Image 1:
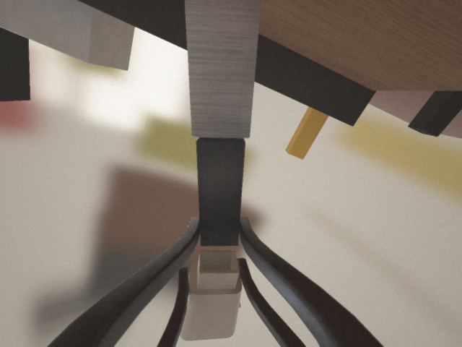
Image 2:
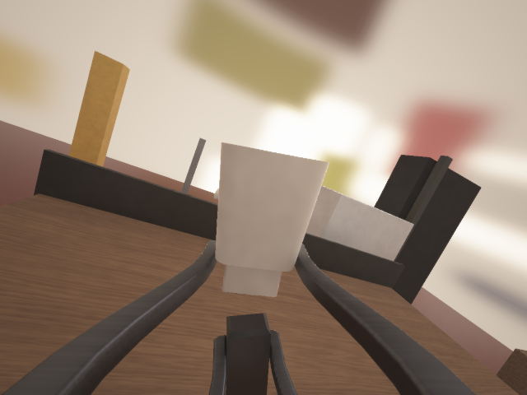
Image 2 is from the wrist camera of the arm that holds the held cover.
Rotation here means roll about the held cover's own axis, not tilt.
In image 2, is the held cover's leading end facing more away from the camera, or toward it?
Away
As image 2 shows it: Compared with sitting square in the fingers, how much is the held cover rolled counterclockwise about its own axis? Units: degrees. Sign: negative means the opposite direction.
4
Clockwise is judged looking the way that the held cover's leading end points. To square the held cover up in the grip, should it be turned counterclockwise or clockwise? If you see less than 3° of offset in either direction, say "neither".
Clockwise
